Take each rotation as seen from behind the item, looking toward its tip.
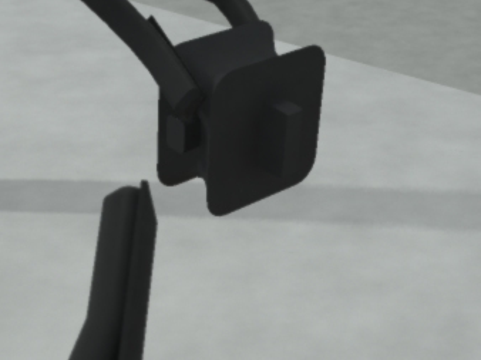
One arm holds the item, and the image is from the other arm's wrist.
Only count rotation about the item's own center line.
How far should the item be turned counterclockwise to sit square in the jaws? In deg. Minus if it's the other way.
29

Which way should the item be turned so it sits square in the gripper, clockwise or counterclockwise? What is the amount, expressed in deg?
Counterclockwise, 29°
